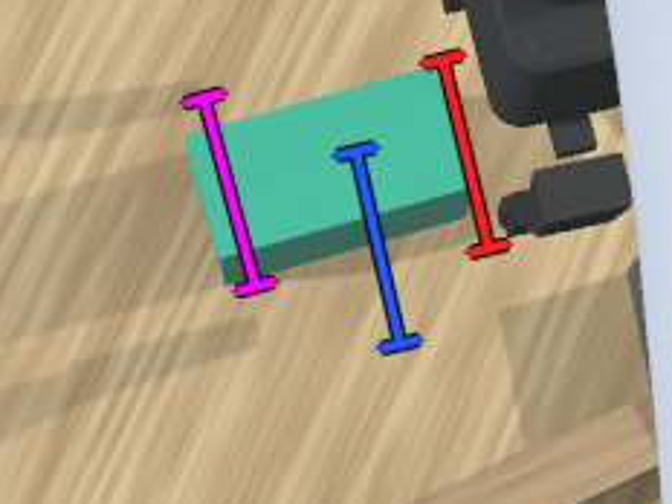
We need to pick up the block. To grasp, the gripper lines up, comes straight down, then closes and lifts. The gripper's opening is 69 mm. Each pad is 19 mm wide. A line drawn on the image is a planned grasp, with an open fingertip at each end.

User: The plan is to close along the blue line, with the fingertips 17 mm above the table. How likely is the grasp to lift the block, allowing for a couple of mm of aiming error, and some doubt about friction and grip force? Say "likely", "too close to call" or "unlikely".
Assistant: unlikely
